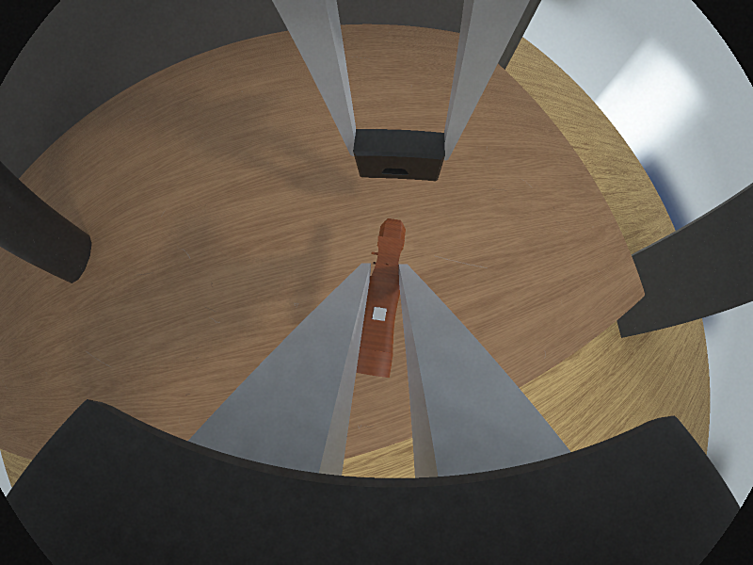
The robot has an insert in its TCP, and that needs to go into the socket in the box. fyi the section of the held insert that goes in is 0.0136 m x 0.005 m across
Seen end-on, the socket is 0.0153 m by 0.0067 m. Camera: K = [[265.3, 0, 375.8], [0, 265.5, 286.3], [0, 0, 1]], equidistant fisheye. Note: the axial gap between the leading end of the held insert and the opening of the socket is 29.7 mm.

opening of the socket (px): (395, 171)
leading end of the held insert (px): (394, 220)
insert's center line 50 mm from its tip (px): (379, 312)
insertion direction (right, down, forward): [0.07, -0.99, 0.09]
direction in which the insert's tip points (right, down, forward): [0.16, -0.94, 0.29]
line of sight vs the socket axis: 60°
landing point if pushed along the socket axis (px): (396, 172)

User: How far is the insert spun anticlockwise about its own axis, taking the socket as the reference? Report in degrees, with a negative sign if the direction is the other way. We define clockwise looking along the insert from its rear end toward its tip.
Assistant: -3

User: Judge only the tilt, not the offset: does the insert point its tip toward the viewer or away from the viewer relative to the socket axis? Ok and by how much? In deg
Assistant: away, 12°

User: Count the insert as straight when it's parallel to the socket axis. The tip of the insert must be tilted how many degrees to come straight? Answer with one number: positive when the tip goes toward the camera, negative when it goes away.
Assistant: +12°

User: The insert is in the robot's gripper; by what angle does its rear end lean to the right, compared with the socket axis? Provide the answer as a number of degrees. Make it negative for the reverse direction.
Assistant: -5

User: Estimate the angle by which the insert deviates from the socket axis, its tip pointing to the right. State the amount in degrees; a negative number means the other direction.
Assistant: 5
